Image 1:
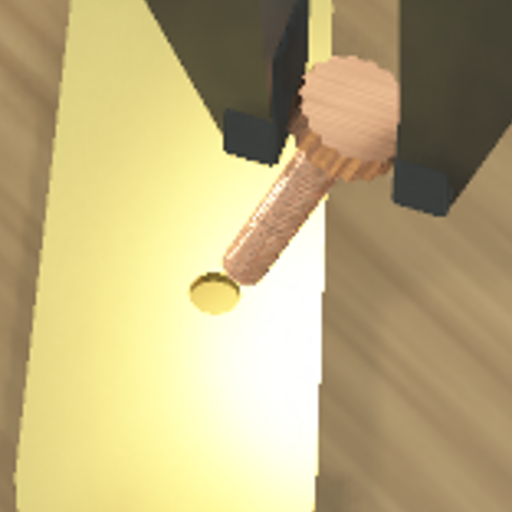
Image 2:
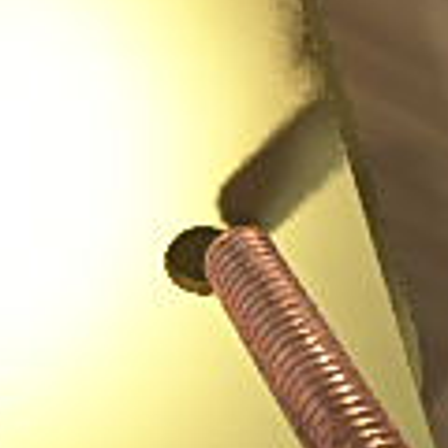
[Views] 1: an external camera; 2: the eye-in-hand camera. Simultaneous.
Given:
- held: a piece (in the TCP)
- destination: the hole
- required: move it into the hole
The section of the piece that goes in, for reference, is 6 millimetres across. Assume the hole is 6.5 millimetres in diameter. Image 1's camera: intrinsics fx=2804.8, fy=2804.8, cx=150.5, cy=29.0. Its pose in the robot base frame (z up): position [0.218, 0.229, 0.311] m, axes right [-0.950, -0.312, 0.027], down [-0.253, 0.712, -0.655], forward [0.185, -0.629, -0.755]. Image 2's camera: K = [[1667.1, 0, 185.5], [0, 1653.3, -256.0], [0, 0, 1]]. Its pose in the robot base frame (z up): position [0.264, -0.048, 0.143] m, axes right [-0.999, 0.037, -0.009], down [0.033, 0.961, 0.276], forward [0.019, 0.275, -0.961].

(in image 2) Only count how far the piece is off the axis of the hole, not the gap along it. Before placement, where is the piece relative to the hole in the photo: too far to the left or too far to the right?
It's too far to the right.
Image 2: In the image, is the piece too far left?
No
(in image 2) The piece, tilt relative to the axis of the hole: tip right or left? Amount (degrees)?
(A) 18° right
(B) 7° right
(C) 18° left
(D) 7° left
C
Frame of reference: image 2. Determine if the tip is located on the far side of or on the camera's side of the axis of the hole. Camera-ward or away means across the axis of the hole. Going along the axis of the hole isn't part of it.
camera's side
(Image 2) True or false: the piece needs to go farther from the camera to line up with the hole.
True
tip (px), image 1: (243, 266)
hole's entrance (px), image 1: (214, 293)
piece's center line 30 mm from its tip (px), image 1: (332, 144)
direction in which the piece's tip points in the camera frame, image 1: [-0.32, 0.54, 0.78]
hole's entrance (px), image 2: (204, 260)
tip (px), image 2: (238, 258)
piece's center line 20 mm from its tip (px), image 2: (337, 419)
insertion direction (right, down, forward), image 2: [0.01, -0.28, 0.96]
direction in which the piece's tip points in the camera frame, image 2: [-0.30, -0.26, 0.92]
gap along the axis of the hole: 3.6 mm
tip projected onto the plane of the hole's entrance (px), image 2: (237, 232)
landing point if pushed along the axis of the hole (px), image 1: (241, 283)
